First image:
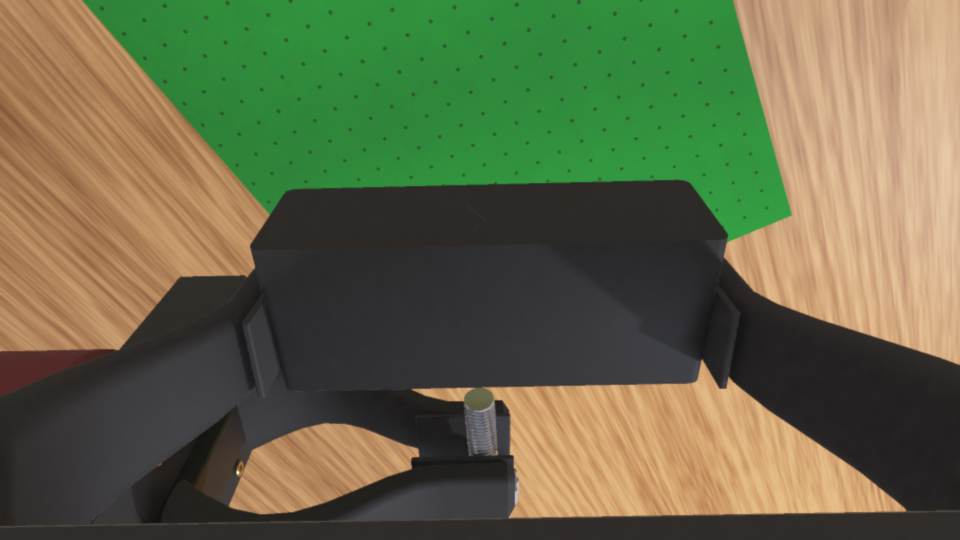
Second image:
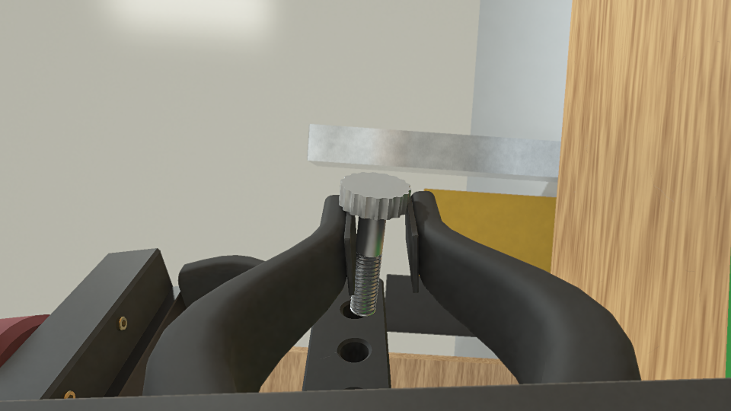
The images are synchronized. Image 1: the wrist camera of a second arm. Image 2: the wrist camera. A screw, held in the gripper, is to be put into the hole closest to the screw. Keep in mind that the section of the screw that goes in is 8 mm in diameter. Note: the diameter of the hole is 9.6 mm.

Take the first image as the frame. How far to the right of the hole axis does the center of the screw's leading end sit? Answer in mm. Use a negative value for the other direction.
-4.1
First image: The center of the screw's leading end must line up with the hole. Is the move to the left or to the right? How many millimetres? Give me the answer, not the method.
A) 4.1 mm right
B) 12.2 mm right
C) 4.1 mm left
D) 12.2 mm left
A
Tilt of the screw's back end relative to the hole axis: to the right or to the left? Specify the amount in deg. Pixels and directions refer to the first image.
Right, 1°
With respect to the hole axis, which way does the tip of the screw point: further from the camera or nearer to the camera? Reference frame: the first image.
Nearer
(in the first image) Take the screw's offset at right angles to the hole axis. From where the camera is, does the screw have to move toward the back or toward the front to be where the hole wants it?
front
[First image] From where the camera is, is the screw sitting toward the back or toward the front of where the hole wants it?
back
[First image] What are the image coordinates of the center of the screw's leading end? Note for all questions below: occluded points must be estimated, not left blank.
(478, 398)
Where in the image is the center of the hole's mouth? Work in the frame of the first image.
(494, 343)
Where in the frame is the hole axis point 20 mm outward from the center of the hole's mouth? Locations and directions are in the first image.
(495, 407)
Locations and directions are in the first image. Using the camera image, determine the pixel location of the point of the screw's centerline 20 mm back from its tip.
(482, 447)
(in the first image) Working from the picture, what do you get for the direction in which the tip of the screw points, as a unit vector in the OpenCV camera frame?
[-0.05, -0.80, -0.60]
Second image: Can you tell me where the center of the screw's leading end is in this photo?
(362, 309)
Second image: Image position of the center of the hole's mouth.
(354, 349)
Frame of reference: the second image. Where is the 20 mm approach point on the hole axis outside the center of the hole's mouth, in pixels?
(353, 300)
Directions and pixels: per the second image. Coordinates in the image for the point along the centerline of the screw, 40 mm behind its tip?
(375, 187)
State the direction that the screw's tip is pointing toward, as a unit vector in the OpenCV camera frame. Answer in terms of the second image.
[-0.09, 0.91, 0.41]
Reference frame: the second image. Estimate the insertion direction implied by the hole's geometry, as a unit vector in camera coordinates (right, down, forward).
[0.01, 0.90, 0.43]
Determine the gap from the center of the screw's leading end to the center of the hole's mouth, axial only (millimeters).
19.9 mm
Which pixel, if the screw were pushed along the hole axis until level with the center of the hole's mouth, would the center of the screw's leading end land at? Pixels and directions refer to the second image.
(363, 358)
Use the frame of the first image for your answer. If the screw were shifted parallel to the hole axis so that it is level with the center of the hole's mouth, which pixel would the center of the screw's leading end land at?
(476, 335)
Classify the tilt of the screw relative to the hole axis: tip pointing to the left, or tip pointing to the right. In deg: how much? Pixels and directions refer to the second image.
Left, 6°
